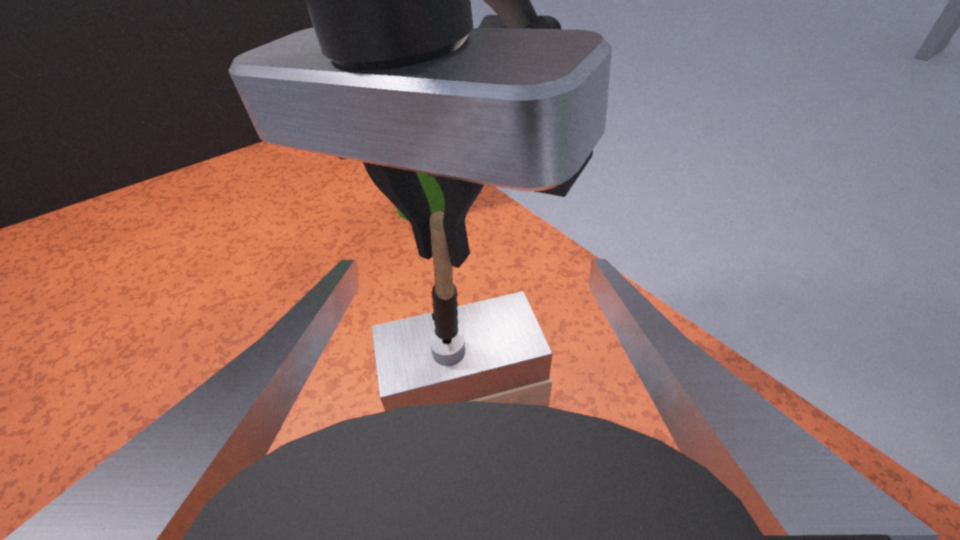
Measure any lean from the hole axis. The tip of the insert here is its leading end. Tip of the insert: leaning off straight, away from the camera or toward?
Away
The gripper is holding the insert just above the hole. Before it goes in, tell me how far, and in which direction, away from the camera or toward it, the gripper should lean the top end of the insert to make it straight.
2.8 degrees, away from the camera
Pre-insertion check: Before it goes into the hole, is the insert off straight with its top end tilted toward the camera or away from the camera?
Its top end is tilted 2.8° toward the camera.
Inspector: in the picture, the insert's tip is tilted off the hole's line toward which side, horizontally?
Left
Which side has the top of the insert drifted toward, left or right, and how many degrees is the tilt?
Right, 3.1°
